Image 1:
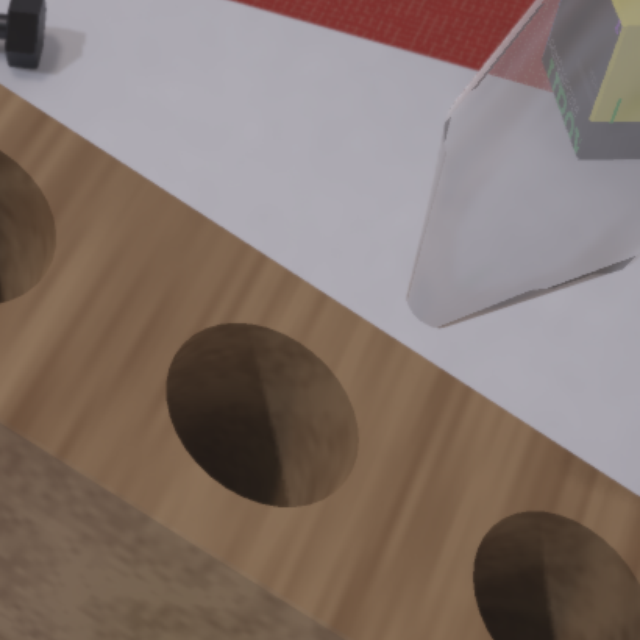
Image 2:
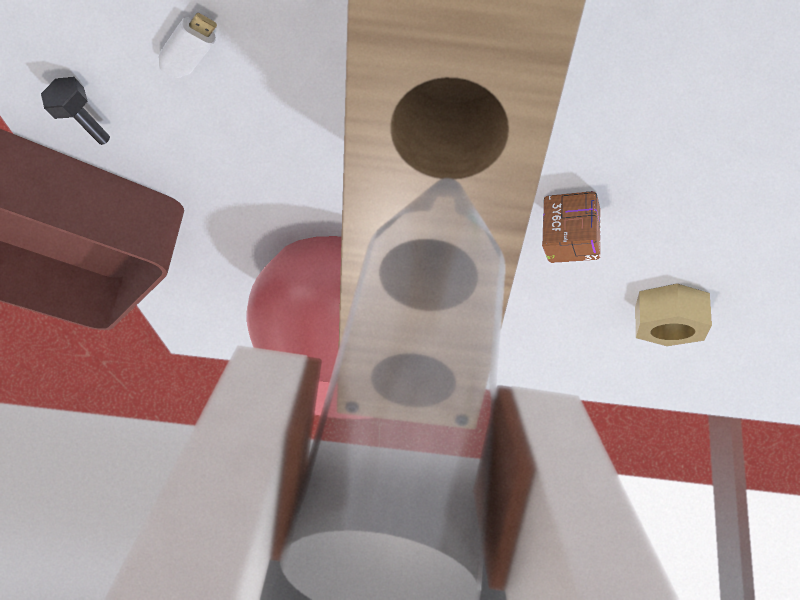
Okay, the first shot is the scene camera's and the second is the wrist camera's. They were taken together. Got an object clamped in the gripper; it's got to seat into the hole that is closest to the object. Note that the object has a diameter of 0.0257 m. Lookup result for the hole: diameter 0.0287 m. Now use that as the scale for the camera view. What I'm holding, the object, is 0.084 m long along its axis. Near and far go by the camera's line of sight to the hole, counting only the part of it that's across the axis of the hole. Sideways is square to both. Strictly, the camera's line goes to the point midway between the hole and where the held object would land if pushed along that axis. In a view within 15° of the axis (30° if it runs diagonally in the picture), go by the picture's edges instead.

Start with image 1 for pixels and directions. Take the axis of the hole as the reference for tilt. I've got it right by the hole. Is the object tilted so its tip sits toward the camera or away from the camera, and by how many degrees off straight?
Tip toward the camera, 3°
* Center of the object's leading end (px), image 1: x=430, y=306
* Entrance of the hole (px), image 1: x=264, y=412
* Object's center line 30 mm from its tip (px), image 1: x=587, y=133
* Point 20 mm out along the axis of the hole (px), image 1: x=334, y=331
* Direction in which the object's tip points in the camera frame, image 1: [-0.37, 0.48, 0.80]
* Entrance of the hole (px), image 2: x=449, y=131
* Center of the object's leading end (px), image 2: x=448, y=191
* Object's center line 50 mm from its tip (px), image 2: x=414, y=378
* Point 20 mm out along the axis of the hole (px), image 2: x=445, y=180
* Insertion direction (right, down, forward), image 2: [0.09, -0.71, 0.70]
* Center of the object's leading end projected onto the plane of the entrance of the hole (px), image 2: x=454, y=107
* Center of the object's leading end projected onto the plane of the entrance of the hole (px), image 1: x=303, y=440
